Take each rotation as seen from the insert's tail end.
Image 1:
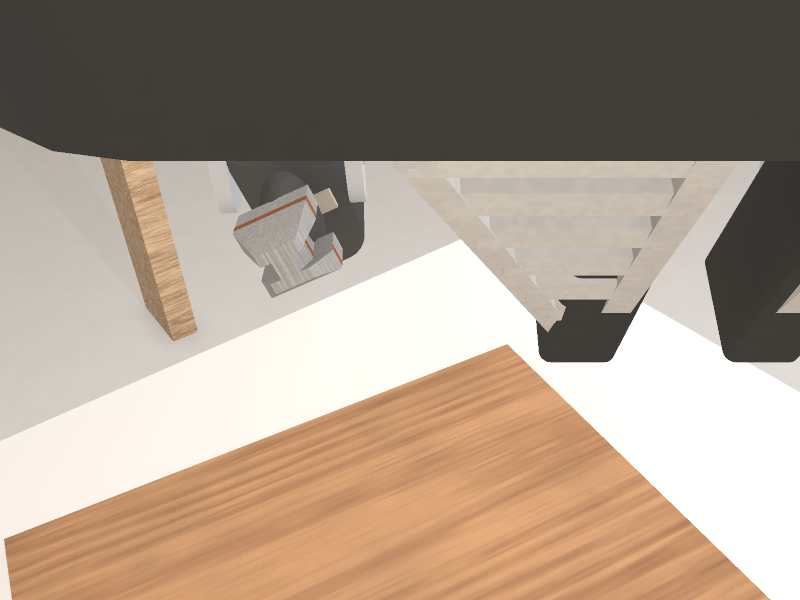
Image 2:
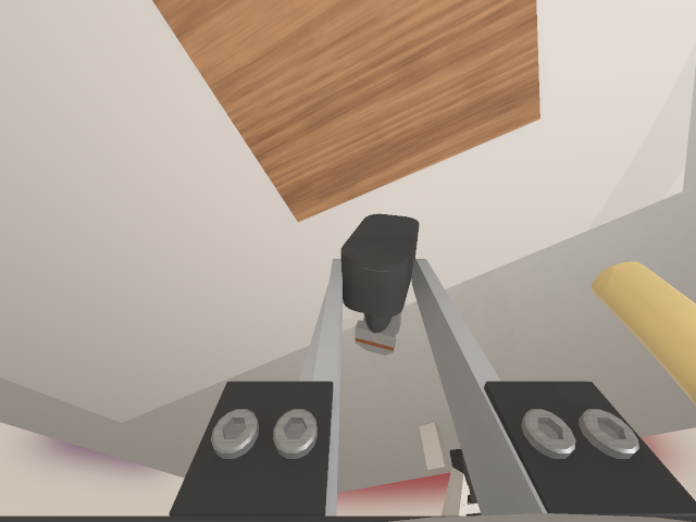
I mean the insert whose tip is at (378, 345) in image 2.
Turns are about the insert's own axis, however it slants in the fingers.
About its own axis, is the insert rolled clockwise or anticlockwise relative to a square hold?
Clockwise

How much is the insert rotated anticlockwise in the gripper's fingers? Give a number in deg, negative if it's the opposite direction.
-19.7

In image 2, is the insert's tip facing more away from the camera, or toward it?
Away
